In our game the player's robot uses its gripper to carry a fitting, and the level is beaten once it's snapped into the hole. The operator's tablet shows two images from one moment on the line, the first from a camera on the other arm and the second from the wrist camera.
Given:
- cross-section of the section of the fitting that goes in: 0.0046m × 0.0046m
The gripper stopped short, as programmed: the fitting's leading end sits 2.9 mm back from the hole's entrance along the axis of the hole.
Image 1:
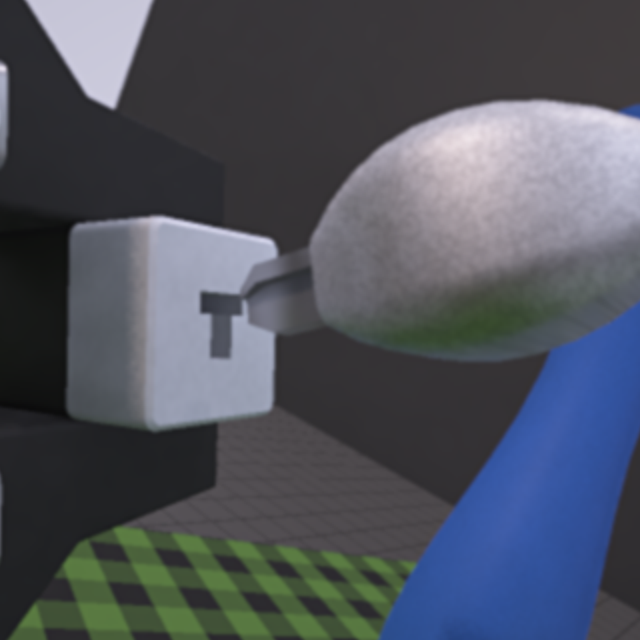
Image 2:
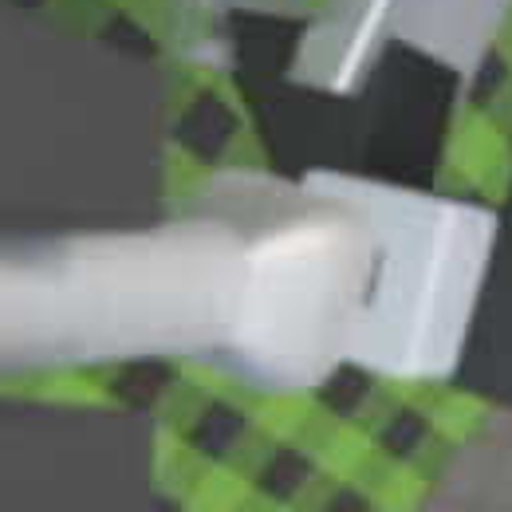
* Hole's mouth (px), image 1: [221, 326]
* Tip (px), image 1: [251, 308]
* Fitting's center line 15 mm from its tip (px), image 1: [447, 254]
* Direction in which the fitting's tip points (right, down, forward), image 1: [-0.81, 0.18, 0.56]
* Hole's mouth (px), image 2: [354, 271]
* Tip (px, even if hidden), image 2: [348, 272]
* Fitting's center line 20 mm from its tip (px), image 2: [246, 281]
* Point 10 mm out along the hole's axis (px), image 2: [284, 267]
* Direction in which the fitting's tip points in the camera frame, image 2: [0.39, -0.09, 0.92]
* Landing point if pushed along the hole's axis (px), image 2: [367, 273]
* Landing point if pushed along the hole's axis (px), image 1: [220, 308]
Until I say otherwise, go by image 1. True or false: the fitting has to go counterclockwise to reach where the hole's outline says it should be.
True.
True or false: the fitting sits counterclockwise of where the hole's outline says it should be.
False.
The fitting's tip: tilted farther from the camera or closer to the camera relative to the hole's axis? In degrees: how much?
0.5 degrees closer
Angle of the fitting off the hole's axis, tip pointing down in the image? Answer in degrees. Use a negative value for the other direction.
13.0
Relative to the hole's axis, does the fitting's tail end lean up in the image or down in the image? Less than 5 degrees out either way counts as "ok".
Up
